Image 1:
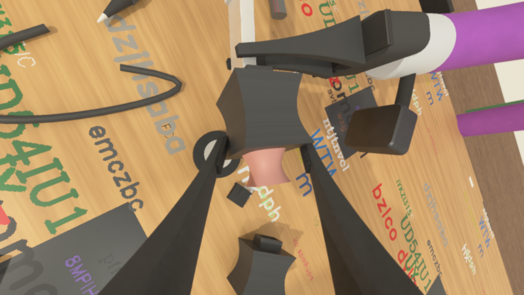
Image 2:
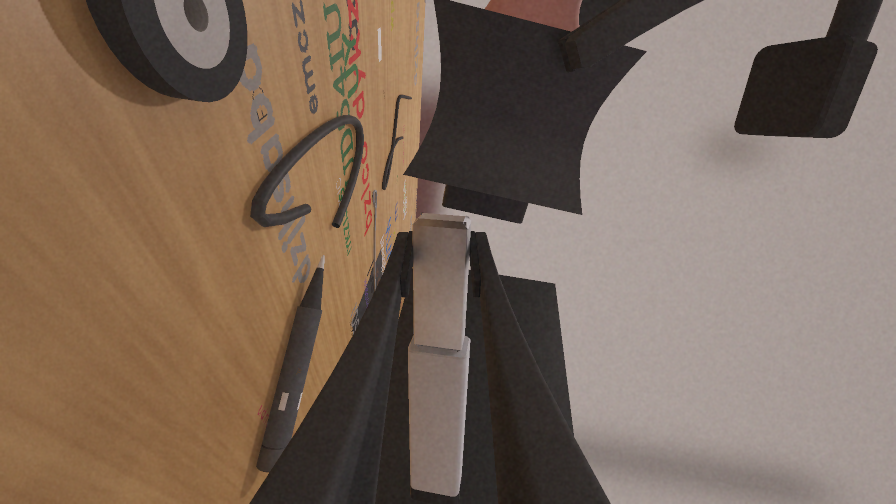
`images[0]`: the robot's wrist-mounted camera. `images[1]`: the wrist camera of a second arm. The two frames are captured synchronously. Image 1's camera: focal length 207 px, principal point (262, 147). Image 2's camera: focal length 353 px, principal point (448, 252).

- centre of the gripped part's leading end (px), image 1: (252, 75)
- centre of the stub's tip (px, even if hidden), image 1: (243, 75)
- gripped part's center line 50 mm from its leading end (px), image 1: (262, 149)
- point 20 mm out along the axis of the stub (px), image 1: (245, 102)
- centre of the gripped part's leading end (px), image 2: (480, 207)
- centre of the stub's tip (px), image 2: (442, 217)
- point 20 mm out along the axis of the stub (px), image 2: (444, 159)
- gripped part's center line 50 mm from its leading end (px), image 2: (524, 45)
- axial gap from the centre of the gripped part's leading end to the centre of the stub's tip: 4.4 mm
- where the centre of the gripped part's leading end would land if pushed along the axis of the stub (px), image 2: (480, 219)
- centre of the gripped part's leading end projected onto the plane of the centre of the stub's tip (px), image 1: (252, 69)
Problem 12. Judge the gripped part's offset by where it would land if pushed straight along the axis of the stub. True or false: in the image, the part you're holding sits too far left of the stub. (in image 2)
False
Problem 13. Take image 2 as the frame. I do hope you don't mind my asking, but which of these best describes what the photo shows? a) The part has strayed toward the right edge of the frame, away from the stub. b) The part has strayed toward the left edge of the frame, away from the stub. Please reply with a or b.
a
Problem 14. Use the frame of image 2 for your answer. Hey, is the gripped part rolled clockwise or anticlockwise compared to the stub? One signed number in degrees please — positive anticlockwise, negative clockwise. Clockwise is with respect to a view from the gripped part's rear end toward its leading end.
8
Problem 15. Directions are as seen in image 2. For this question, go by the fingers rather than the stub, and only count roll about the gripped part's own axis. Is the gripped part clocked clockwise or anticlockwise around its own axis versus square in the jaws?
clockwise
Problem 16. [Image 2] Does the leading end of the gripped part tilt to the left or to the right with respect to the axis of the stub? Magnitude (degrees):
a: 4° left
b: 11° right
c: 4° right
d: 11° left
d
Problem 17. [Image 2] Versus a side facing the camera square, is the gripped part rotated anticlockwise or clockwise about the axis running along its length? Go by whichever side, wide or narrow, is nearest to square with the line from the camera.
anticlockwise
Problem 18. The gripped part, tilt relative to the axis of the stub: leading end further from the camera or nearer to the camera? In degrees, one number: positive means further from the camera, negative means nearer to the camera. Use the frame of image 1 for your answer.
10
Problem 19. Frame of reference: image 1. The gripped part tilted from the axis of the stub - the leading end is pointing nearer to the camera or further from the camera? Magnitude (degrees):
further, 10°
